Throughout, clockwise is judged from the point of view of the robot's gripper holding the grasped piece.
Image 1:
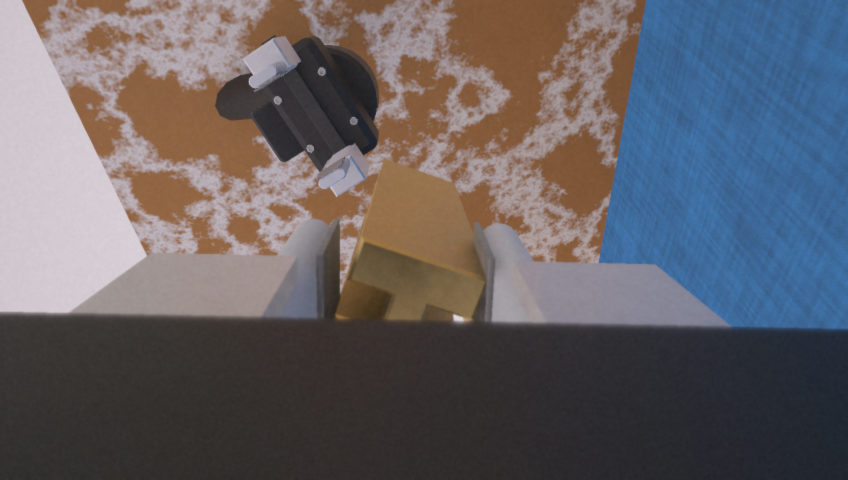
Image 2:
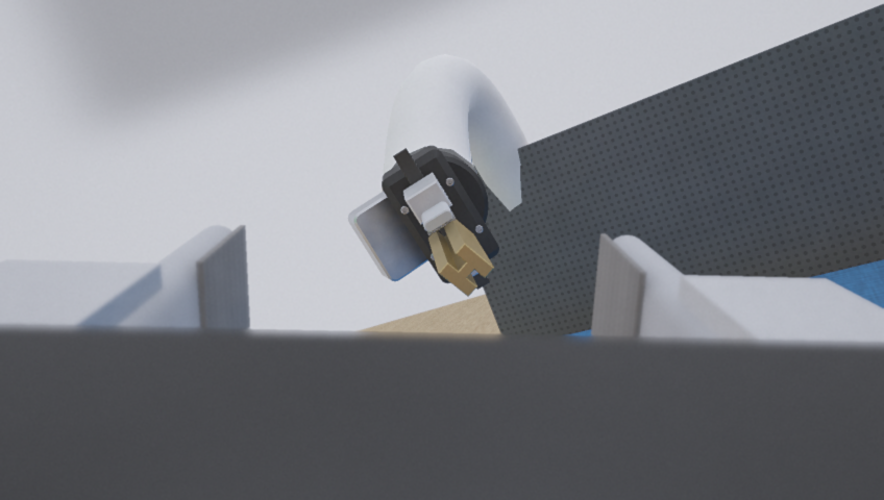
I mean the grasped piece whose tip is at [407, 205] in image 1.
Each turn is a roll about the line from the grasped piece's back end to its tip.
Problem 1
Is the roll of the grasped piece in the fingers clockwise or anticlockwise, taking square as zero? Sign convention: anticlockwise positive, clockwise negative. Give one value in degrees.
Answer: -18
